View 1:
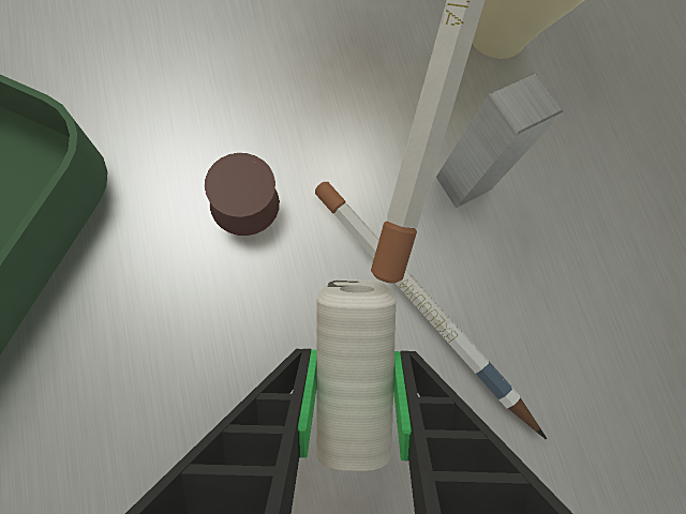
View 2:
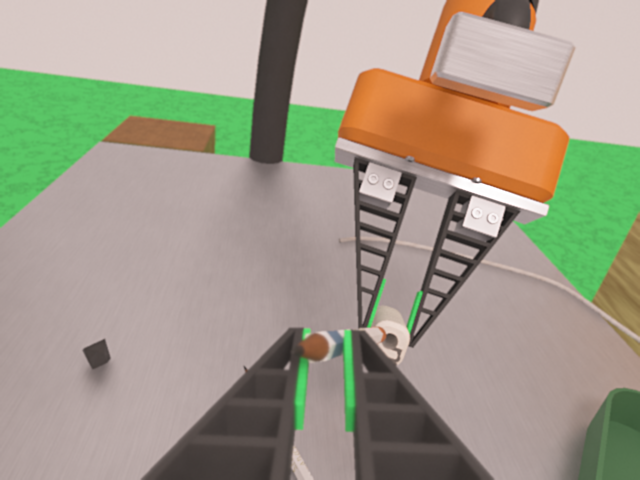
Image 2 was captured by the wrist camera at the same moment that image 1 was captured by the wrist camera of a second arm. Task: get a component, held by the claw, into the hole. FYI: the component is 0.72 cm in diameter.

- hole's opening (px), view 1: [356, 289]
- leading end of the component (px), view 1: [385, 278]
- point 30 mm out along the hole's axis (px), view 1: [359, 150]
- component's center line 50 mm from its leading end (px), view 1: [456, 33]
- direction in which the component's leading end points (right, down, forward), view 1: [-0.23, 0.92, 0.31]
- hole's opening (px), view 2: [389, 341]
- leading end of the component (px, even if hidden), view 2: [378, 334]
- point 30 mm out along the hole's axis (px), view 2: [395, 362]
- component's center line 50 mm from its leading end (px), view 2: [360, 338]
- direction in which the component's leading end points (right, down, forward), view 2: [0.25, 0.17, 0.95]
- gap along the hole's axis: 0.0029 m
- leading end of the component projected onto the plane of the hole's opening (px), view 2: [378, 333]
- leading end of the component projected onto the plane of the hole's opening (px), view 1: [385, 291]
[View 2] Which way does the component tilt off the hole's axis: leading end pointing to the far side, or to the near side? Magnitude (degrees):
far side, 14.5°
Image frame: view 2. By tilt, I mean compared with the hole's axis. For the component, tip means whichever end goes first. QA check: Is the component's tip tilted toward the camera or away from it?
The tip is tilted 14.5° away from the camera.
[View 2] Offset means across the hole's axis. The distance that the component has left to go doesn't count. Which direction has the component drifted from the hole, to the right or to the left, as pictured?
It has drifted to the left.
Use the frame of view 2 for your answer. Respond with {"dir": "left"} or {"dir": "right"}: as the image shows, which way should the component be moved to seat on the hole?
{"dir": "right"}
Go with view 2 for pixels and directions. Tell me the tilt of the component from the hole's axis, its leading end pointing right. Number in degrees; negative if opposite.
6.7
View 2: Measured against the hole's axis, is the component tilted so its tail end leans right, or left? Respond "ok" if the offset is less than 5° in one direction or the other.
left
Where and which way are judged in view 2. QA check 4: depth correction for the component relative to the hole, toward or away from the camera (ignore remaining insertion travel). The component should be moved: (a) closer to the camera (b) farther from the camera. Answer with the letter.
b
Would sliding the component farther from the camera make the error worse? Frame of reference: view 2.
No
